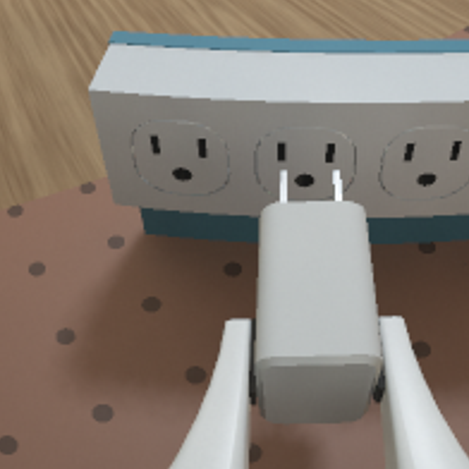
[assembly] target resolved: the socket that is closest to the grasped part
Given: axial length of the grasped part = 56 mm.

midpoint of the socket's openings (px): (305, 166)
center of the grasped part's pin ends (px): (309, 191)
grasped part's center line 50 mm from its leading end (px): (315, 370)
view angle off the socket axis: 45.6°
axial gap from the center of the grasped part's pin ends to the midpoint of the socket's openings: 11 mm
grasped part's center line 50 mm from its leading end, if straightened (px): (307, 367)
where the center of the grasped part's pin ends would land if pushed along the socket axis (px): (309, 160)
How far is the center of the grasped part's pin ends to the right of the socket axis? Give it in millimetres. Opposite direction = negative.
1
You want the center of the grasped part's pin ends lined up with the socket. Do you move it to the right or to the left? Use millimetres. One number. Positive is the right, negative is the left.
-1
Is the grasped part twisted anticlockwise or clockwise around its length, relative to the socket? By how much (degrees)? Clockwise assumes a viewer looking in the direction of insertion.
anticlockwise, 0.5°
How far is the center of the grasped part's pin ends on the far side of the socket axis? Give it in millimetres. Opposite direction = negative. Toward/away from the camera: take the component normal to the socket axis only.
-2
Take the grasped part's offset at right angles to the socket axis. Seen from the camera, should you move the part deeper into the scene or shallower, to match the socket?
Deeper
